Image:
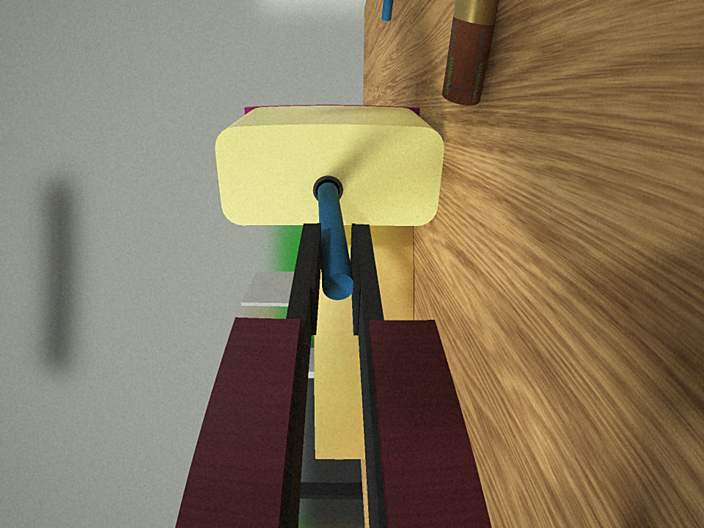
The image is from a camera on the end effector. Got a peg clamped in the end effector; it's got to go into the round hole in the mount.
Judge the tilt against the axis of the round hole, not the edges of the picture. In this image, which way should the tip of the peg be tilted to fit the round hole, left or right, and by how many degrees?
Right, 4 degrees
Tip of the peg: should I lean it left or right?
Right.
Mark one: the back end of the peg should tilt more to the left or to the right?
left
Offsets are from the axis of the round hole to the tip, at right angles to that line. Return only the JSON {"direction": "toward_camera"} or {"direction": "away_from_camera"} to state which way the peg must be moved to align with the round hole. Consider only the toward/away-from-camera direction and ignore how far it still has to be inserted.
{"direction": "away_from_camera"}
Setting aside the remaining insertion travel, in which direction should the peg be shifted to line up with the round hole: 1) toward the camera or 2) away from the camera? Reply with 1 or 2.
2
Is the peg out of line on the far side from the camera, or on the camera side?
On the camera side, 1 mm.
